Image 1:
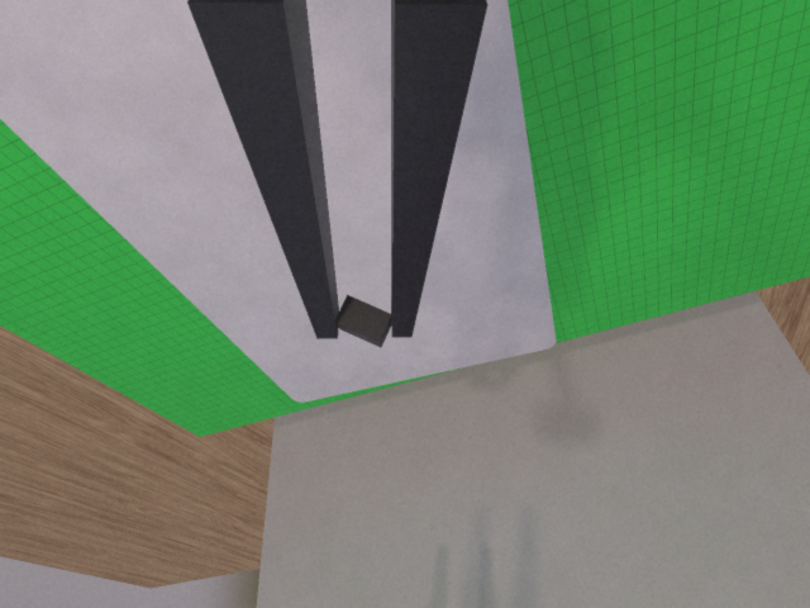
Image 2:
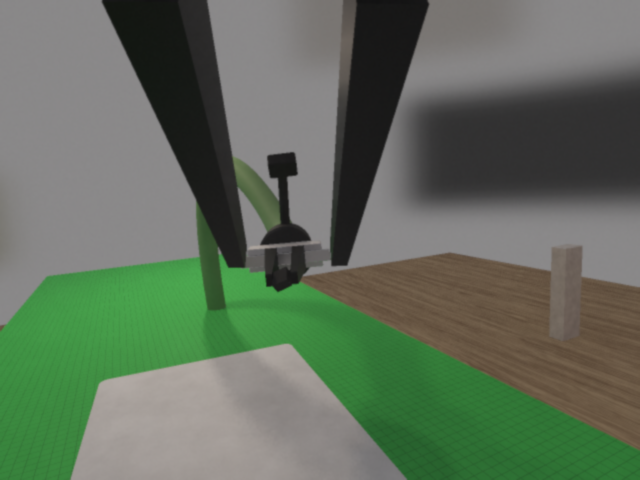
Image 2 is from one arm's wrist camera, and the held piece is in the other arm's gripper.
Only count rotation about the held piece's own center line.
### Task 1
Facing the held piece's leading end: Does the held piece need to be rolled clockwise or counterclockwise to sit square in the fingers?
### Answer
Clockwise
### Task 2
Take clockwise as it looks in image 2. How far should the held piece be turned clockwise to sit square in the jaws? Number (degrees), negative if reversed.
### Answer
+25
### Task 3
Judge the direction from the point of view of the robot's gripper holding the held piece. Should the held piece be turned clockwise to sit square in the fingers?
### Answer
No
